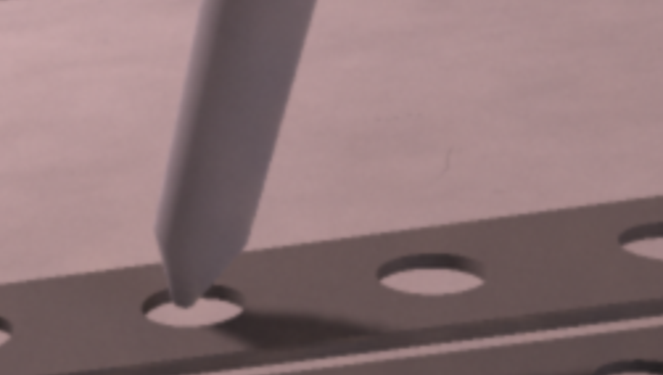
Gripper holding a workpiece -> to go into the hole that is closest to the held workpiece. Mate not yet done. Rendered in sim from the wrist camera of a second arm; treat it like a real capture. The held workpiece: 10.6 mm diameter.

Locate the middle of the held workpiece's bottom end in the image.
(183, 301)
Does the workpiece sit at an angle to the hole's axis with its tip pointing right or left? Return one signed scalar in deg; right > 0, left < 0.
-12.5
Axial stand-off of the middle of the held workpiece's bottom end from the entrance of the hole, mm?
1.1 mm
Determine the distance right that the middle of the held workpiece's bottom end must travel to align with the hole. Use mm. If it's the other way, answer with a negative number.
1.2
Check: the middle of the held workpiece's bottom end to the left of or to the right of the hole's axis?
Left
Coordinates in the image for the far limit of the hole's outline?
(193, 284)
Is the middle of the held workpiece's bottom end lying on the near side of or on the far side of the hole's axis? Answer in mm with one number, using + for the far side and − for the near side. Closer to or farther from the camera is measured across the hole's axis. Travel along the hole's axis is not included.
-1.6
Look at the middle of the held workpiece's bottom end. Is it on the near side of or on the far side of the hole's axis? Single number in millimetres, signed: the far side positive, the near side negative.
-1.6
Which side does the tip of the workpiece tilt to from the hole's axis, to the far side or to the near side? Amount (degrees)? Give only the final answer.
Far side, 12.2 deg
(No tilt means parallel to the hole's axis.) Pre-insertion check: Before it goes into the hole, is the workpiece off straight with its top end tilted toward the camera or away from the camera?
Its top end is tilted 12.2° toward the camera.
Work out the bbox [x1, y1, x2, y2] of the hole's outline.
[141, 283, 246, 326]
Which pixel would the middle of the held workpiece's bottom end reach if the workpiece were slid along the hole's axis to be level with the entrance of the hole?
(183, 310)
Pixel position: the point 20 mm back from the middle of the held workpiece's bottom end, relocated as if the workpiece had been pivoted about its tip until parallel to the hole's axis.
(179, 127)
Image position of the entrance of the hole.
(193, 304)
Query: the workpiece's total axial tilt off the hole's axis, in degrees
17.4 deg
